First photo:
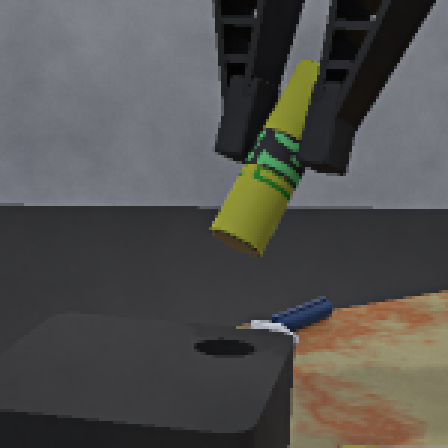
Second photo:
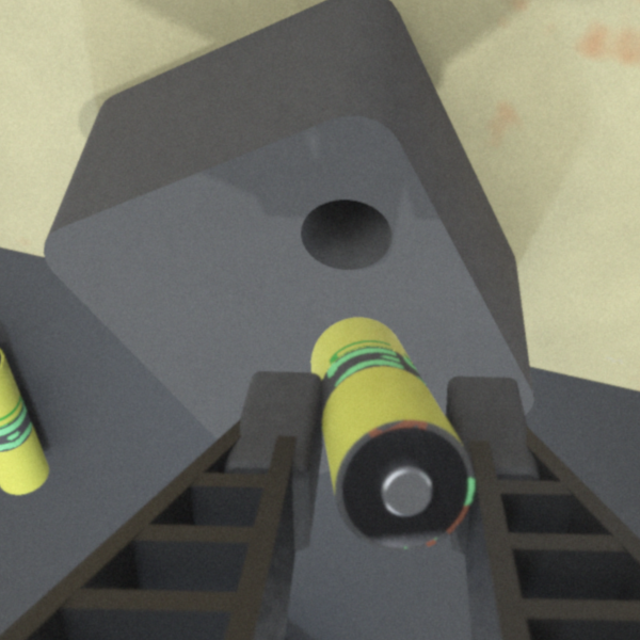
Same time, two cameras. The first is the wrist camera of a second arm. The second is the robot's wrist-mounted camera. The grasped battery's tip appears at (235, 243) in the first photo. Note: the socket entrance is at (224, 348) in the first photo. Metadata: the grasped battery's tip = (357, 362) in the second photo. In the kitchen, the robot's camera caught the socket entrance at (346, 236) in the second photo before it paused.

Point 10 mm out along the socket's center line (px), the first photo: (226, 310)
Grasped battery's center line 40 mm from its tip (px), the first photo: (306, 107)
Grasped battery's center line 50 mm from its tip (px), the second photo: (406, 488)
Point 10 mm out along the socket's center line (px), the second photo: (343, 275)
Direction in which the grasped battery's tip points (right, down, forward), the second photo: [-0.14, -0.24, 0.96]
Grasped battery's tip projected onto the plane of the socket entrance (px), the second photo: (363, 242)
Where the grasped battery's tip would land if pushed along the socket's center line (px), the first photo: (230, 351)
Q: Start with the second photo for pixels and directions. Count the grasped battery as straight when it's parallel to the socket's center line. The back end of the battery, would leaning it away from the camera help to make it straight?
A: Yes
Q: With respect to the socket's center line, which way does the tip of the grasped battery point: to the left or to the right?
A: Left
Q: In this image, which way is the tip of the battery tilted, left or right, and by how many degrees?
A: Left, 6 degrees
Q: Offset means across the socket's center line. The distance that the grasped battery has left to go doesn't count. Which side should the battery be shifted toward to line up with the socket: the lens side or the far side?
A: the lens side
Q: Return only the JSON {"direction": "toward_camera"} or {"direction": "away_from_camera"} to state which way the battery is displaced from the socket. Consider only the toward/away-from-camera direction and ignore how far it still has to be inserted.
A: {"direction": "away_from_camera"}
